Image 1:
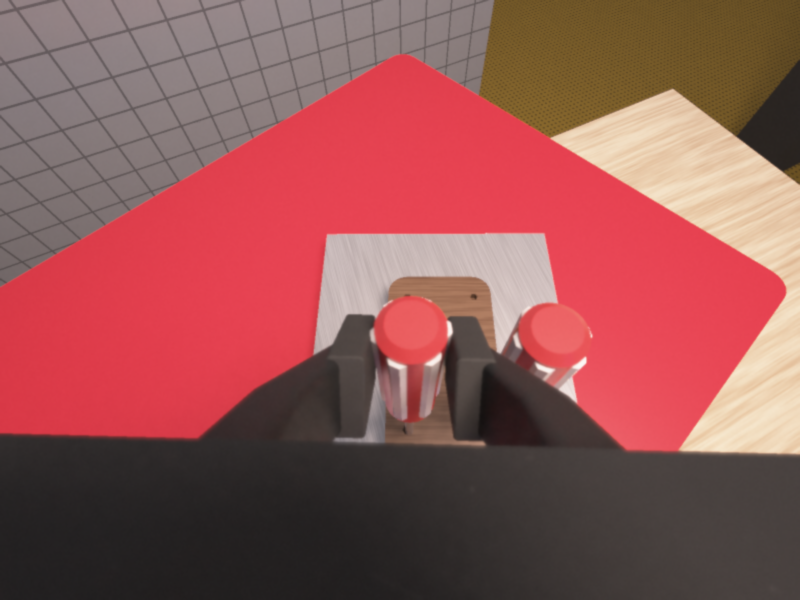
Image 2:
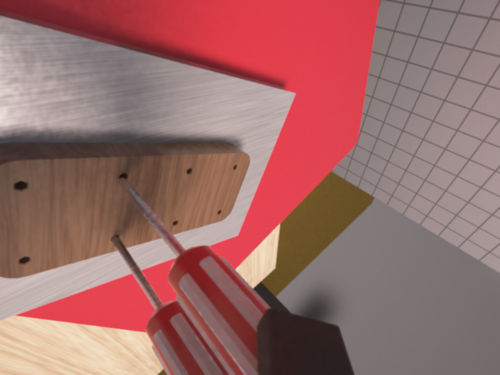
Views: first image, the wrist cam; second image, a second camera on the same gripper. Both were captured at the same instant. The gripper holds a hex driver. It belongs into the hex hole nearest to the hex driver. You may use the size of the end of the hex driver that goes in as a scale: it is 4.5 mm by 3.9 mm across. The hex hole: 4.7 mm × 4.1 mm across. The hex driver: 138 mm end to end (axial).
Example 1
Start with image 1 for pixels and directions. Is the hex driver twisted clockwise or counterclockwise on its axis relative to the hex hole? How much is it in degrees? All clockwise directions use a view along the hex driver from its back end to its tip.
Hard to tell from this view: probably between 23.0 degrees clockwise and 7.0 degrees counterclockwise. I'd look again from closer, or from another side.
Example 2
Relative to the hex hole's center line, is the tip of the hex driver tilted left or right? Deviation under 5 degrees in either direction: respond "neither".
neither
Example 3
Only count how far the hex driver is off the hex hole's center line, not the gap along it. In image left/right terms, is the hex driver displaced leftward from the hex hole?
No
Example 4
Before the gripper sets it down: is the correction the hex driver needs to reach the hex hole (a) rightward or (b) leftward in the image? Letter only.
b
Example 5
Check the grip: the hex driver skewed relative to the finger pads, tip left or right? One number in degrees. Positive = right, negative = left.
0.0
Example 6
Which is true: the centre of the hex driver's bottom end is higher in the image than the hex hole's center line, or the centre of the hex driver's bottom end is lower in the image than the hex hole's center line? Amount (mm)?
lower, 1.5 mm
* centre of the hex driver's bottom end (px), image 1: [409, 431]
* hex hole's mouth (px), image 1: [407, 429]
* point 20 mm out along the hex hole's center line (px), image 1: [407, 421]
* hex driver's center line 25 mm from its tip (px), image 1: [409, 421]
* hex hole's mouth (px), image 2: [123, 177]
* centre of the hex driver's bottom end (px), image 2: [121, 180]
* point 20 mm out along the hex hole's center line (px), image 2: [140, 197]
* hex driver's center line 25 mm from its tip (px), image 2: [143, 207]
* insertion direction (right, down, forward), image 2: [-0.67, -0.53, 0.52]
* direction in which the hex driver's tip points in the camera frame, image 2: [-0.67, -0.53, 0.52]
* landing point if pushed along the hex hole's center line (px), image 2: [120, 179]
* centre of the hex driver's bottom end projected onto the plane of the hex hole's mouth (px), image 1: [409, 432]
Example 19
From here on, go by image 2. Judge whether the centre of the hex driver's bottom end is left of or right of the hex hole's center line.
left
